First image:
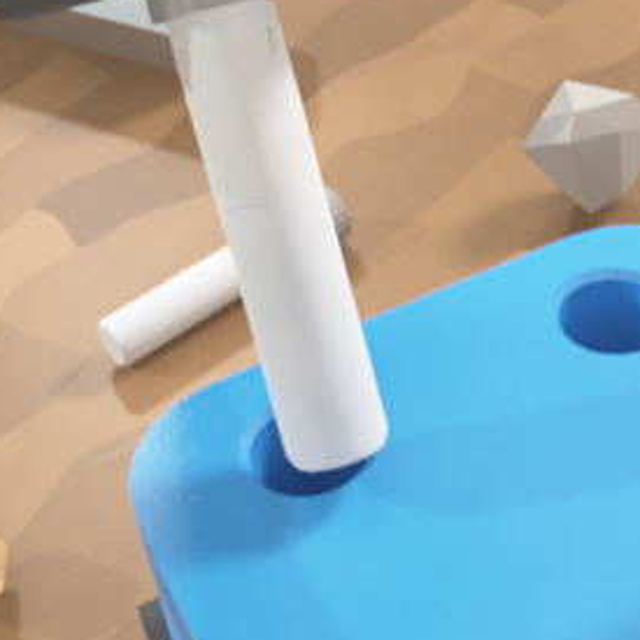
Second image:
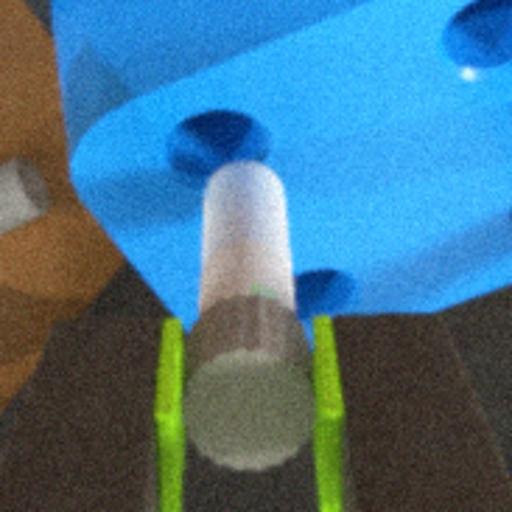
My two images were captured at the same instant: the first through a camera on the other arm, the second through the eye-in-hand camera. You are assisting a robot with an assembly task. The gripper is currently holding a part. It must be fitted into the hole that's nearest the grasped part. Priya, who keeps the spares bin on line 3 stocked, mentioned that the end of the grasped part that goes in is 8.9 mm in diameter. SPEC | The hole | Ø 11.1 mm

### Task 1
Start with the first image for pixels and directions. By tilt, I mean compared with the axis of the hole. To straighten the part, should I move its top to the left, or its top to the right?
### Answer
Top to the right
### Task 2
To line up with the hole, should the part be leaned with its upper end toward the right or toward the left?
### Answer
Its upper end should be leaned toward the right.
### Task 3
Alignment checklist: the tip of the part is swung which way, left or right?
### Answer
right
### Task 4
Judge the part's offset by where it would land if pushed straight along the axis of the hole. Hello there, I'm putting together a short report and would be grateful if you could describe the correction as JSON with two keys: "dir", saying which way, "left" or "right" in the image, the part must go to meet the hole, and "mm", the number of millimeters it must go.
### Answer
{"dir": "left", "mm": 3}
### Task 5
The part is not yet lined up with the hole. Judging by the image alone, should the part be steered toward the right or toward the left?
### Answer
Toward the left
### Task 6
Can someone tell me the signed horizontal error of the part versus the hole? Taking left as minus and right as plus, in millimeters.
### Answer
+3 mm
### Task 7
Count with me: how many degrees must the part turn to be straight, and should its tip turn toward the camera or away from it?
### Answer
29.8 degrees, away from the camera.
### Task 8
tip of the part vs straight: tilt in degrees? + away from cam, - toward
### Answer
-29.8°
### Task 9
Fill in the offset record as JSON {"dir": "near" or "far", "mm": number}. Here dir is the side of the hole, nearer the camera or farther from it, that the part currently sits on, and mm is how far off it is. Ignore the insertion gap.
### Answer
{"dir": "near", "mm": 5}
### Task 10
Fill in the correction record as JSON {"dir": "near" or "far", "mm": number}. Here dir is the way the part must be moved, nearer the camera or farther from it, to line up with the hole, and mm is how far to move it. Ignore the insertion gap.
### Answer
{"dir": "far", "mm": 5}
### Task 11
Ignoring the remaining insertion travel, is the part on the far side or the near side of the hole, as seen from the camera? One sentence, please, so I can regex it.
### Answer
It is on the near side.
